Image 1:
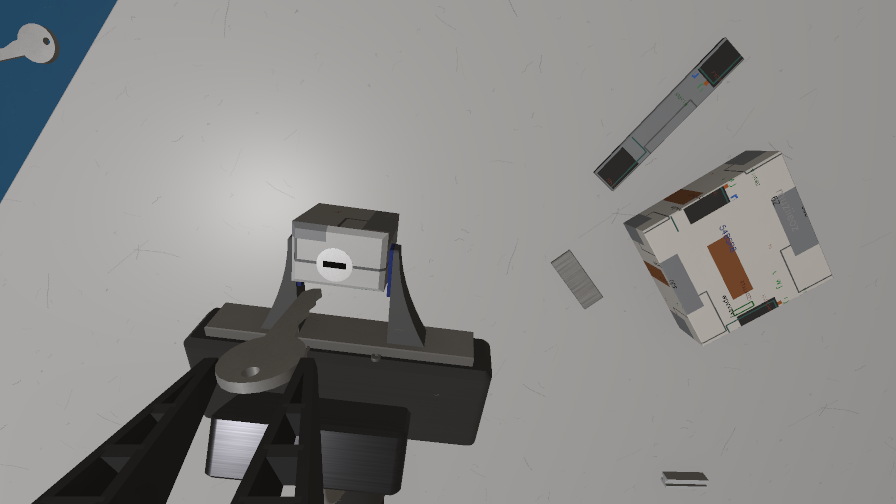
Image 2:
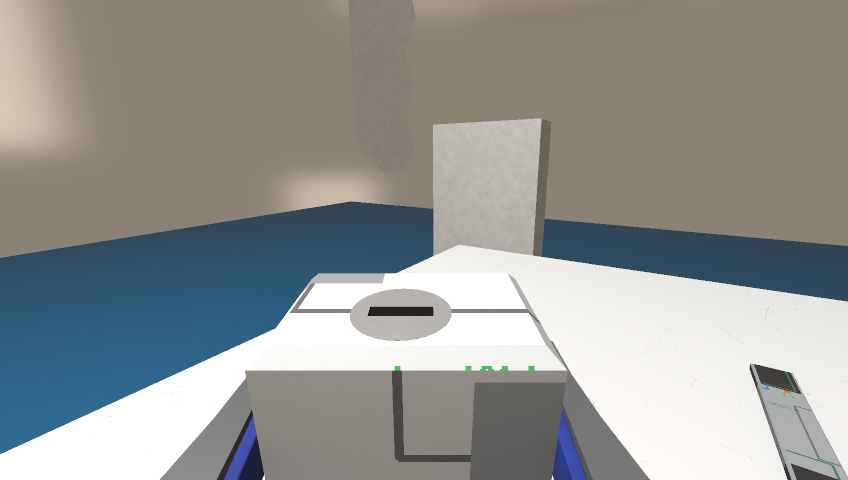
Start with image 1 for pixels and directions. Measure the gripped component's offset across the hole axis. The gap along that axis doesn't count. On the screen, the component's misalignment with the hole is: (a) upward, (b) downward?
(b) downward
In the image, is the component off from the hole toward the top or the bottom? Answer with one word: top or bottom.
bottom
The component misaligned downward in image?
Yes
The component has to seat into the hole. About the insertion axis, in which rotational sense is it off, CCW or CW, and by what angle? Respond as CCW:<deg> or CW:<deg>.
CCW:8
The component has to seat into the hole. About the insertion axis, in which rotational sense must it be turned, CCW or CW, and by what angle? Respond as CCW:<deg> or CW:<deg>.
CW:8
